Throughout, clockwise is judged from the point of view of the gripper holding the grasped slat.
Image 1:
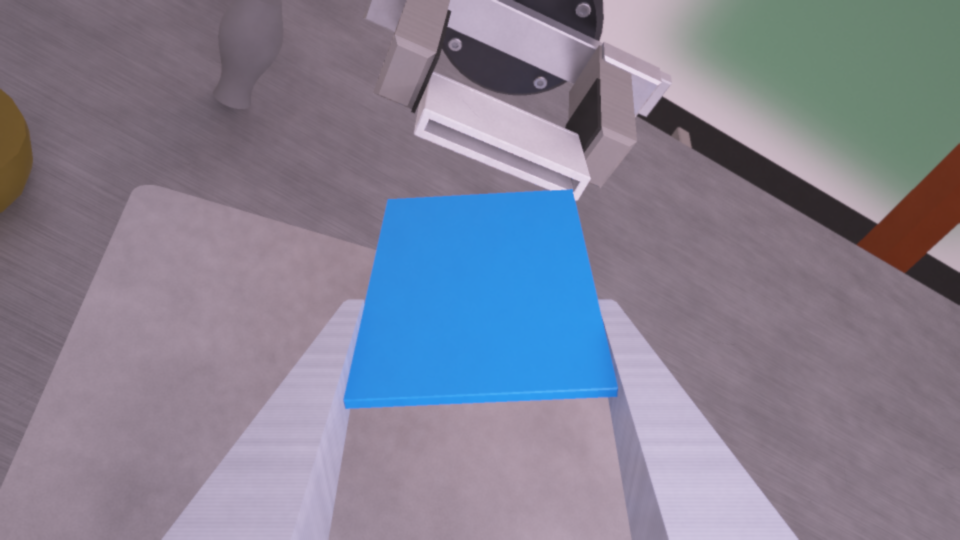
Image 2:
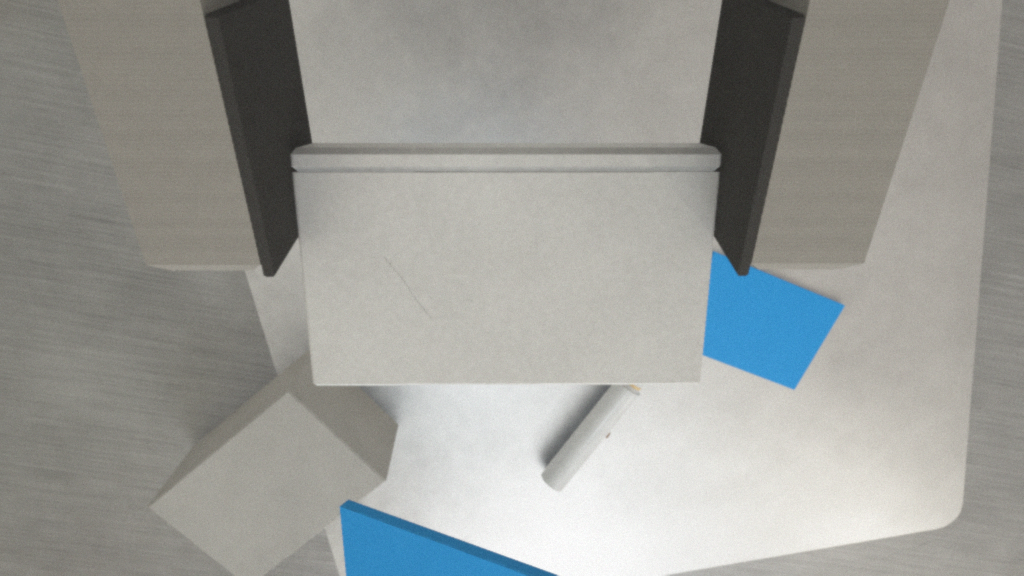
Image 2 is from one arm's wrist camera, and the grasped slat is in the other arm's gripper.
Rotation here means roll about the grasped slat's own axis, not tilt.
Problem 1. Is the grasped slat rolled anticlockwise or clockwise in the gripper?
anticlockwise
